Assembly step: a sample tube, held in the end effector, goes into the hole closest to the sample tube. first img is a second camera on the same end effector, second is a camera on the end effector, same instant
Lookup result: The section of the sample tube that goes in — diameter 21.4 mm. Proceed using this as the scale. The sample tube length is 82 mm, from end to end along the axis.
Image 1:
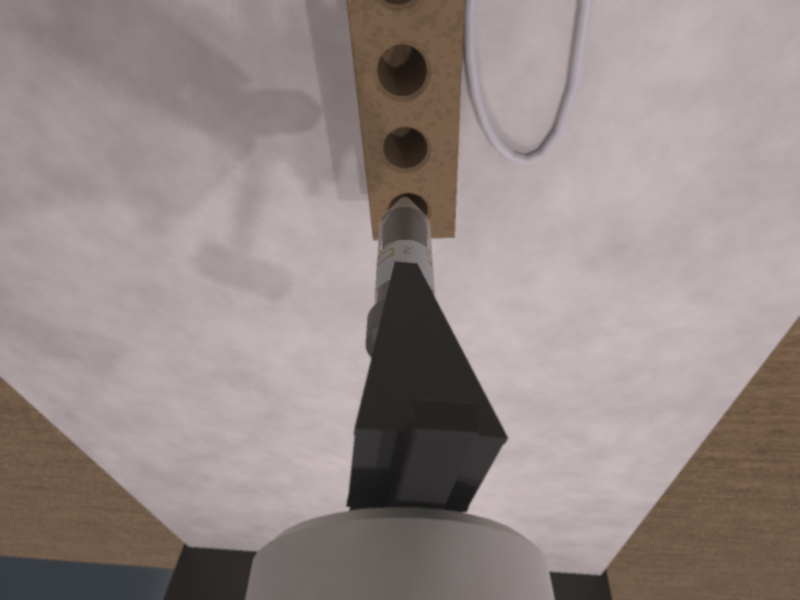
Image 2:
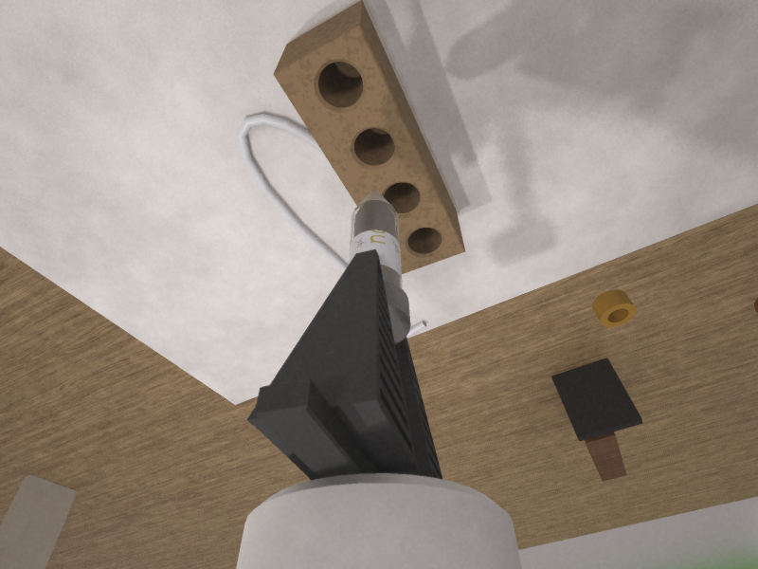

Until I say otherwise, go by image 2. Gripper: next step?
It's lined up and straight, so push it straight in.
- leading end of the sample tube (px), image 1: [404, 202]
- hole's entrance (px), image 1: [405, 150]
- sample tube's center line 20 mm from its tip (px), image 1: [404, 229]
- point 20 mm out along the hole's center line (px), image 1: [405, 170]
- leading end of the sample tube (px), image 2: [374, 195]
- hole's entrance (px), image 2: [374, 149]
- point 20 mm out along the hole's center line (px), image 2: [374, 167]
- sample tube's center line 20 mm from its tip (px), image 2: [374, 220]
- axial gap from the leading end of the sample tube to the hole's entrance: 47 mm
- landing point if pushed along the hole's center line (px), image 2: [374, 148]
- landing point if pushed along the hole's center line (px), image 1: [404, 150]
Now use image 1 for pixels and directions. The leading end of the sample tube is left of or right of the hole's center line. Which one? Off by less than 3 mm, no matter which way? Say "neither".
neither
